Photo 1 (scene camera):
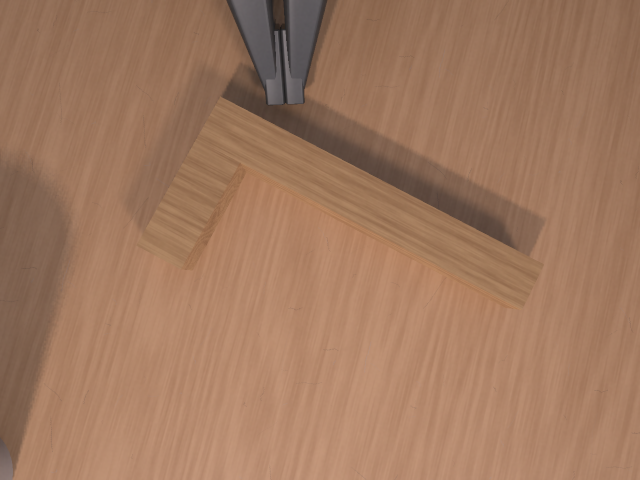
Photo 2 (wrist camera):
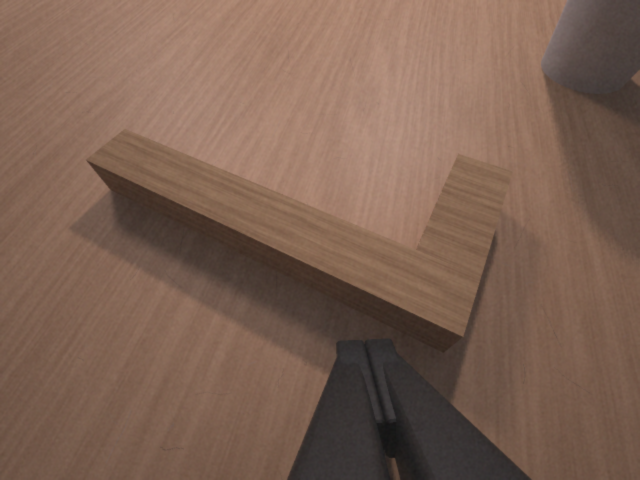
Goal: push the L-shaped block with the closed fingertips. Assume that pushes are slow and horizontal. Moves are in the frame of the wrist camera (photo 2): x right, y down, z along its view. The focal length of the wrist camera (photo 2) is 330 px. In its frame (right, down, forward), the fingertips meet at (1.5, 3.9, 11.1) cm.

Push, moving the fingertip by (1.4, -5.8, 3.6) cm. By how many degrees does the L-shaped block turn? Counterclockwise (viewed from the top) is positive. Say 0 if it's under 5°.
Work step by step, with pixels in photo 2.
The push goes from (363, 354) to (385, 197).
In photo 2, it goes mostly up.
The center of mass is at (311, 224).
The push's line passes right of the center of mass.
Pushing up, right of the center of mass, turns it counterclockwise.
Answer: 30
